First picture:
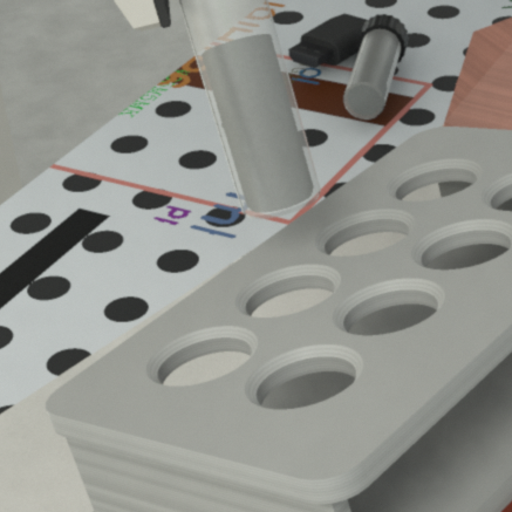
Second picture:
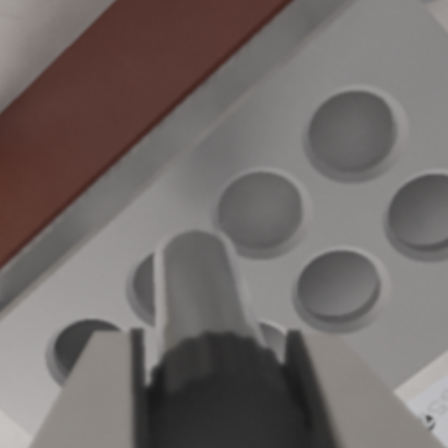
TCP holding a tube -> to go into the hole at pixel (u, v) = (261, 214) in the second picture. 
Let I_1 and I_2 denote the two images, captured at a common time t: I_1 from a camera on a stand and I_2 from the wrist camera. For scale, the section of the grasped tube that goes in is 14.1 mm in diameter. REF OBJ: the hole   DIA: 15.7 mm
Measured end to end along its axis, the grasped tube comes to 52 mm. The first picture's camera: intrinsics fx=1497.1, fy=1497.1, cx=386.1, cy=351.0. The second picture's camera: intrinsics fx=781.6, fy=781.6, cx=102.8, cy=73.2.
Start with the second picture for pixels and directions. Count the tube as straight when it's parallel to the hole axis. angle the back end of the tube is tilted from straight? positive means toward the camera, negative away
+7.2°

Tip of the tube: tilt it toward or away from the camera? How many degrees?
Toward, 7.2°
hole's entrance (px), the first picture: (365, 231)
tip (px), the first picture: (282, 205)
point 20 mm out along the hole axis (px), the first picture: (339, 128)
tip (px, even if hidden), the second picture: (195, 260)
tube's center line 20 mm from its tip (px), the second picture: (204, 313)
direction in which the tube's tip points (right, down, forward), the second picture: [0.05, -0.15, 0.99]
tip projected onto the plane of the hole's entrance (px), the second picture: (190, 232)
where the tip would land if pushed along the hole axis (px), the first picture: (297, 258)
